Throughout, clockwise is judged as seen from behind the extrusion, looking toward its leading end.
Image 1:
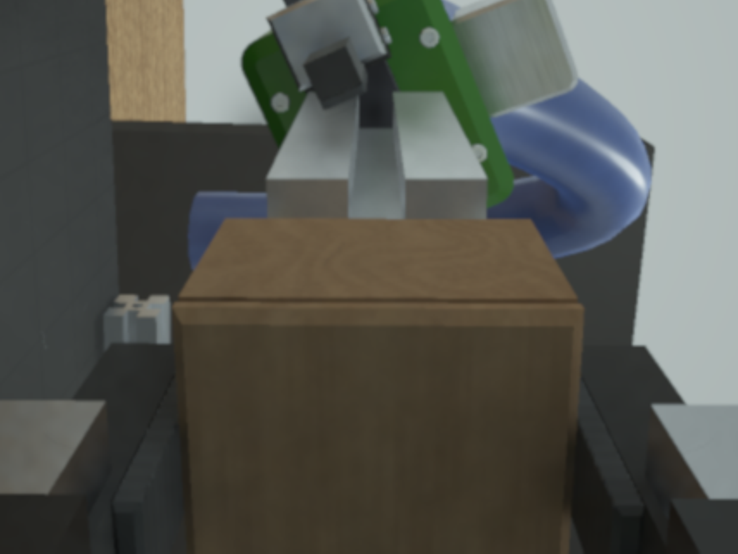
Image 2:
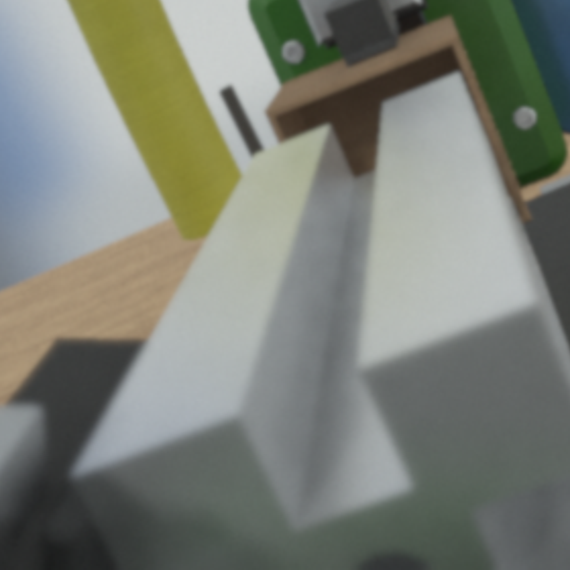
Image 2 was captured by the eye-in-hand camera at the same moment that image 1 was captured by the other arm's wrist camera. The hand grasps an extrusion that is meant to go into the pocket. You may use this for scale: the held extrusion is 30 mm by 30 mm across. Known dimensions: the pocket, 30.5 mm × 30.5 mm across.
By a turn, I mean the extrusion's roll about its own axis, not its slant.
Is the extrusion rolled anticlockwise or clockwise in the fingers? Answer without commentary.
Anticlockwise
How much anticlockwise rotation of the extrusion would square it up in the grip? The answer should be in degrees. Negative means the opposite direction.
-24
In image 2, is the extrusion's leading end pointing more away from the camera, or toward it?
Away
